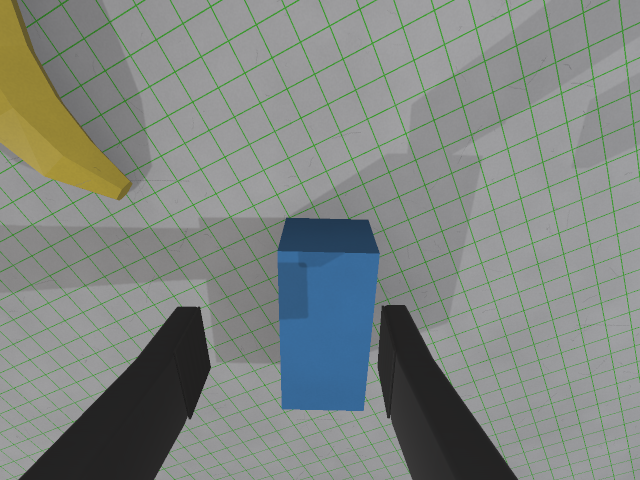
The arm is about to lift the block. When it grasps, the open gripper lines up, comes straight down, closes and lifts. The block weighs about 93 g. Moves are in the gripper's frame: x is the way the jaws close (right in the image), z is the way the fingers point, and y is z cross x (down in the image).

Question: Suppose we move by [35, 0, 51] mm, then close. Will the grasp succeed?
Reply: No.

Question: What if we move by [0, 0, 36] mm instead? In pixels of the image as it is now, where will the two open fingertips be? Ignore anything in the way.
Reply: [232, 279] and [366, 278]

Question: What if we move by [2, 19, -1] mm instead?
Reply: [218, 386] and [382, 385]

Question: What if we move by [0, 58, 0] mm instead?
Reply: [228, 461] and [370, 460]

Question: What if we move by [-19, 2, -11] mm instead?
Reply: [128, 369] and [316, 368]

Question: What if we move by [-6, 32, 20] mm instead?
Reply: [218, 370] and [353, 369]

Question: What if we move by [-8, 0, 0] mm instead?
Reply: [180, 338] and [353, 337]

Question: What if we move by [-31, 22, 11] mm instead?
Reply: [138, 367] and [285, 366]
